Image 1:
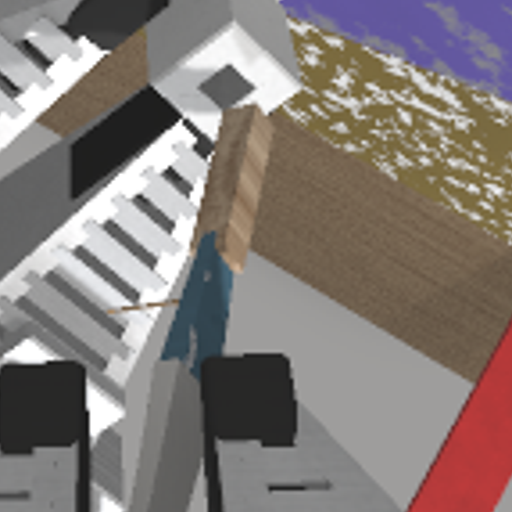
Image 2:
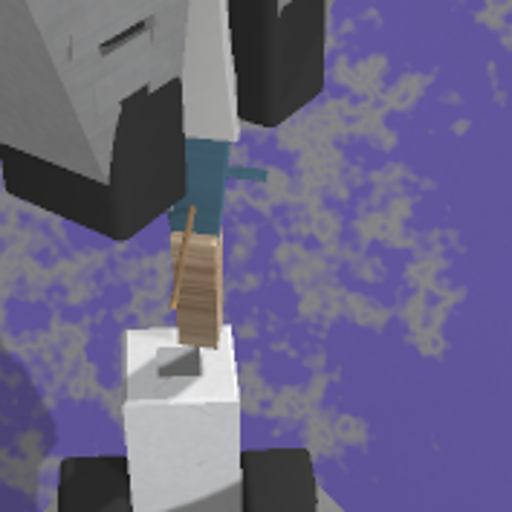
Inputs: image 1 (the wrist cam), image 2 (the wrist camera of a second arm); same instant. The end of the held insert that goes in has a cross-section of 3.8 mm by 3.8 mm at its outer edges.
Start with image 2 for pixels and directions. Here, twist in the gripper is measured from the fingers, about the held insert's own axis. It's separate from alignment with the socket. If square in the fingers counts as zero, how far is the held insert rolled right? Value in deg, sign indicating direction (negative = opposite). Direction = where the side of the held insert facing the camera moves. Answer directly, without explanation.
29

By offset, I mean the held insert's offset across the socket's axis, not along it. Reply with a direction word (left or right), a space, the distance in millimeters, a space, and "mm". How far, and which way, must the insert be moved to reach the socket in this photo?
left 2.3 mm

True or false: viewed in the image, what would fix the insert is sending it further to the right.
False

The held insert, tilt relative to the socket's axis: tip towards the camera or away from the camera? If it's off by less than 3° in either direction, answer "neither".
Away

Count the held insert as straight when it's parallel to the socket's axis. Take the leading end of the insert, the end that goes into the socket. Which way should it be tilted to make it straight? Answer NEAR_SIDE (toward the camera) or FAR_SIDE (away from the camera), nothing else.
NEAR_SIDE

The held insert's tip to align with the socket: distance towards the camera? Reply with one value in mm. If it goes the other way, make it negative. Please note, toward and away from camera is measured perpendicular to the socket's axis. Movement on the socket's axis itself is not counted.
0.6
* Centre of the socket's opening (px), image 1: [226, 87]
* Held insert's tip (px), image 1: [248, 117]
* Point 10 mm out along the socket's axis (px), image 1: [235, 148]
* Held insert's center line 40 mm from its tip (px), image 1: [163, 484]
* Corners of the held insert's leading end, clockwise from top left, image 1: [223, 109], [257, 101], [274, 126], [240, 134]
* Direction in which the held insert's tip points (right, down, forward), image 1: [0.26, -0.69, 0.68]
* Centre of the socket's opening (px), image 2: [178, 361]
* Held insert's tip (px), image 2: [201, 331]
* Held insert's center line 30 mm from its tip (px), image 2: [191, 130]
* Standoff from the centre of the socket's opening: 3.3 mm
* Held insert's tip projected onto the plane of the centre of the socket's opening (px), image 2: [202, 356]
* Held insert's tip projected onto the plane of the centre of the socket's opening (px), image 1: [245, 98]
